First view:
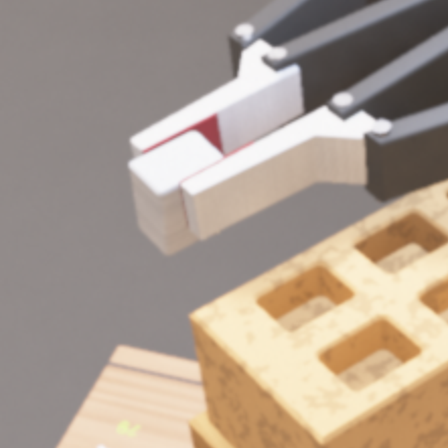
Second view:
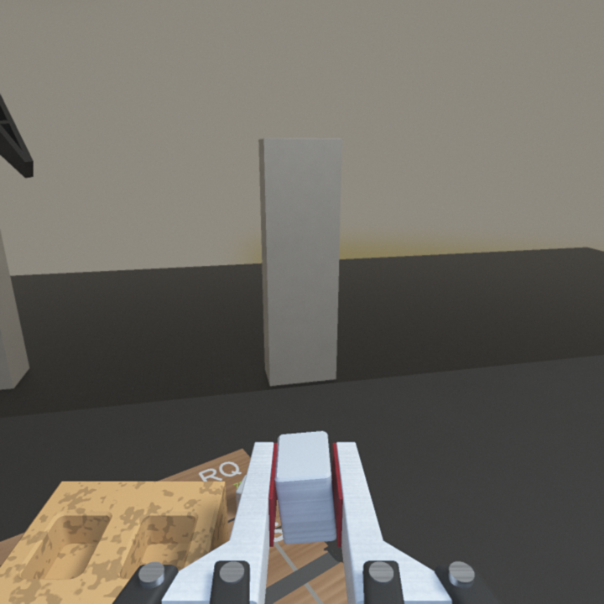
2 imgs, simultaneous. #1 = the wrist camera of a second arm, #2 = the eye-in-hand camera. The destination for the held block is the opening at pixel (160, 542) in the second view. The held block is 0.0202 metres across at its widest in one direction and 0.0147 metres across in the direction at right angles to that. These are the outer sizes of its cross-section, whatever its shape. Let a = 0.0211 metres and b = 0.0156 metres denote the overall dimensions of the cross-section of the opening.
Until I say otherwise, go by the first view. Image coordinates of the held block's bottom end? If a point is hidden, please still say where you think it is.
x=184, y=225
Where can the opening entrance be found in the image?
x=305, y=295
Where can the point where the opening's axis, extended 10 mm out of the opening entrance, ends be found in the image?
x=302, y=264
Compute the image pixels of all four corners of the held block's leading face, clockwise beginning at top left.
x=140, y=226, x=199, y=196, x=228, y=224, x=168, y=256
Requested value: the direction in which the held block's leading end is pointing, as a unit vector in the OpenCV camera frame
[0.02, 0.58, 0.82]
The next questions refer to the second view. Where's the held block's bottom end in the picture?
x=309, y=516
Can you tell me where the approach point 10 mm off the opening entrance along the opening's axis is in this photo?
x=156, y=513
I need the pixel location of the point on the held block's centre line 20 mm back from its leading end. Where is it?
x=303, y=458
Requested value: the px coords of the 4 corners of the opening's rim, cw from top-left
x=144, y=513, x=196, y=513, x=178, y=576, x=116, y=576
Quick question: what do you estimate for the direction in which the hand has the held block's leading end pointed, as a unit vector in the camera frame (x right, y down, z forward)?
[0.10, 0.94, 0.32]
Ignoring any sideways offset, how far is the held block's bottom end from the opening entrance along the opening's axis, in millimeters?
0.8 mm
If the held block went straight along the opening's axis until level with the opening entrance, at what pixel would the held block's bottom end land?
x=309, y=518
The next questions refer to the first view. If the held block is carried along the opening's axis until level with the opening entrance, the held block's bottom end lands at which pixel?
x=184, y=227
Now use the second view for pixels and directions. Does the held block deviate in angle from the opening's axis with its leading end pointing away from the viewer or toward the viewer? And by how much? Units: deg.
toward, 1.1°
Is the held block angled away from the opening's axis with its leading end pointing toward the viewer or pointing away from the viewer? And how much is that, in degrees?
toward, 1.1°
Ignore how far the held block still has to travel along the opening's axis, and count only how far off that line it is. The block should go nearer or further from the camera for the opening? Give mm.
Nearer, 1.1 mm.
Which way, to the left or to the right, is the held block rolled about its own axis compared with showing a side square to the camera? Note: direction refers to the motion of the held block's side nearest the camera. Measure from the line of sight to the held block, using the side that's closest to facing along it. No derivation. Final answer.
left
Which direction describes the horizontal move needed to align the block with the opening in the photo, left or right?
Left
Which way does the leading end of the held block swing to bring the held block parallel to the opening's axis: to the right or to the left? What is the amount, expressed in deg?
left, 5.5°
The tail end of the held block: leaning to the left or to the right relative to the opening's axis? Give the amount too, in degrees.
left, 5.5°
